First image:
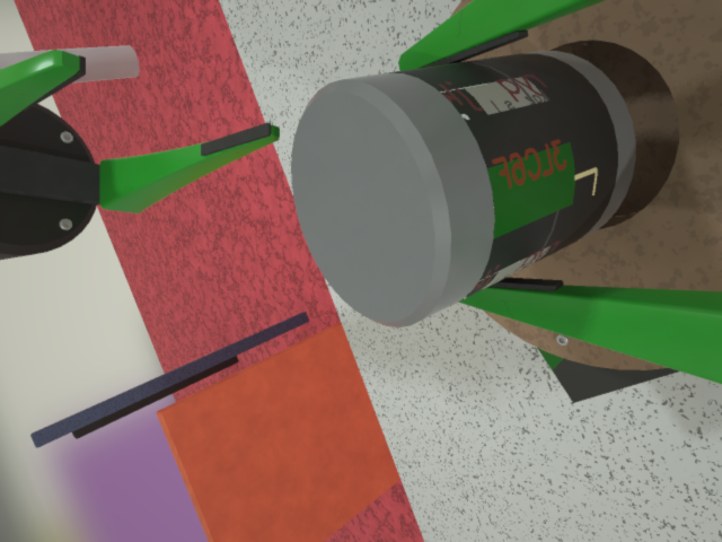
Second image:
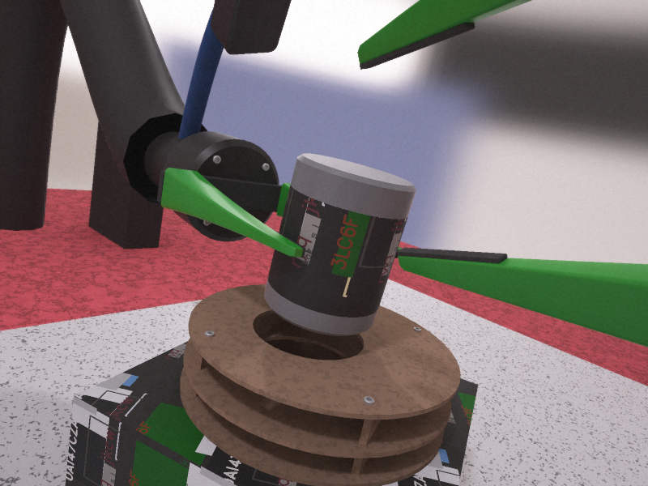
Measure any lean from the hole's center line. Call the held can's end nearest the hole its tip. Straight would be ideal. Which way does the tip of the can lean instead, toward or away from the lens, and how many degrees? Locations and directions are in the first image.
Toward the lens, 5°
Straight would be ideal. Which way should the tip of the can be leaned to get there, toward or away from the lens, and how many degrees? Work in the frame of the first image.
Away from the lens, 5°
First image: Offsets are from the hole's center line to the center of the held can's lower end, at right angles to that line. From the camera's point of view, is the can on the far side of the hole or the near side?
The far side
